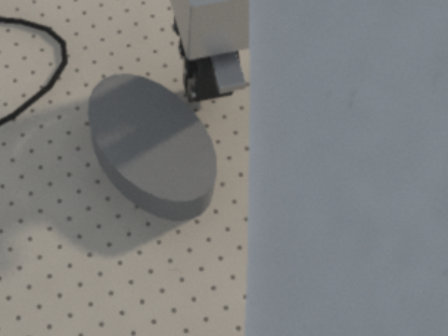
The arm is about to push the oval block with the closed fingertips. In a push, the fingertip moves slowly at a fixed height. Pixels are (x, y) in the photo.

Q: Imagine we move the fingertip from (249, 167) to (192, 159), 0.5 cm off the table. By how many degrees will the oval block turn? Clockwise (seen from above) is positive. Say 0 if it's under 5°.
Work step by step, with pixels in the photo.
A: In the photo, it goes mostly left.
The center of mass is at (151, 146). Projected to the push's height, it's at (151, 152).
The push's line passes through the center of mass.
Pushing left, through the center of mass, slides it with almost no turn.
Answer: 0
